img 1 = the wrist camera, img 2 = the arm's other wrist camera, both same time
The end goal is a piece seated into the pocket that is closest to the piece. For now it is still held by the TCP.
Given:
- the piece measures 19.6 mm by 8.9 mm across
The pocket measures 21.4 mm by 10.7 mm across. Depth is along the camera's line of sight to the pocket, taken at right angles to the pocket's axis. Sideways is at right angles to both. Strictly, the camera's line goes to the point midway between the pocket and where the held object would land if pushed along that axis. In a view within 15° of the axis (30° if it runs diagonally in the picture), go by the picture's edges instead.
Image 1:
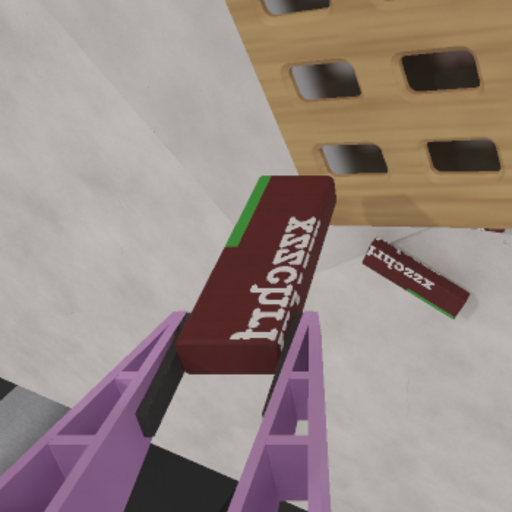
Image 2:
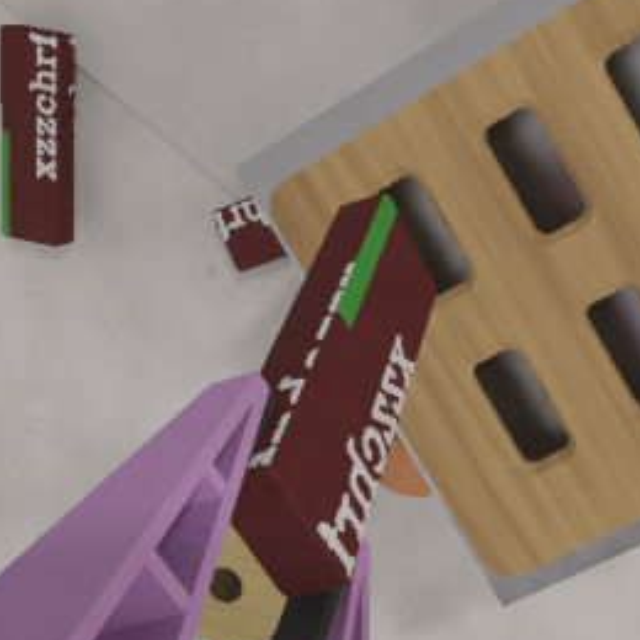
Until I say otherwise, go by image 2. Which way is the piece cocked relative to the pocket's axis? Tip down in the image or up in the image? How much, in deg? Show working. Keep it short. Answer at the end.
Tip at (389, 250)
50 mm back along its center line: (308, 459)
If it were straight, that would be at (214, 337)
The difference has a component of 152.4 px down in the image
At about 8.43 px/mm, that's 152.4 / 8.43 = 18.1 mm
Its back end leans asin(18.1 / 50) = 21° that way, so its tip points up in the image
So: 21° up
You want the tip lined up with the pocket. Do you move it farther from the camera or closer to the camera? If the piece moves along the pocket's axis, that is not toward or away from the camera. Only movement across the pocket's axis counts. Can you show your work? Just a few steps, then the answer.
Image 2: tip at (389, 250), pocket at (416, 239)
Image 1: tip at (298, 189), pocket at (350, 163)
Let g be the gap along the axis, d the offset away from image 2's camera, and s the offset downward in image 2
s ≈ -0.4 mm
In image 2 it looks 4.4 mm out along the axis: 0.43 g + 0.9 d = 4.4
In image 1 it looks 14.2 mm out along the axis: 0.7 g + 0.45 d - 0.56 s = 14.2
Solving: g = 24.3 mm, d = -6.7 mm
So: farther
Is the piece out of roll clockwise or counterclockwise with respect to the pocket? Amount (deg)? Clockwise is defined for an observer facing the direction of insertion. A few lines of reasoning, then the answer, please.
Across its tip, its midline runs from (367, 256) to (411, 243)
Matched to the pocket, that would run from (370, 261) to (408, 239)
So it's rolled about 13° clockwise
So: 13° clockwise
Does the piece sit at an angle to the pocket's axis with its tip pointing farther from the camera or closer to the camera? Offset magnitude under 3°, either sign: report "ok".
ok
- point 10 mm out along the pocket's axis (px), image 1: (333, 181)
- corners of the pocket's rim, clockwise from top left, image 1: (314, 148), (376, 146), (387, 178), (327, 179)
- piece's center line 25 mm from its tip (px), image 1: (276, 243)
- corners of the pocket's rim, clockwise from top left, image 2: (360, 200), (408, 171), (471, 278), (423, 305)
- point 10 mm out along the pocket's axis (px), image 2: (393, 251)
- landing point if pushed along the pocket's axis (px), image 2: (445, 222)
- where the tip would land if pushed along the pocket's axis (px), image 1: (343, 144)
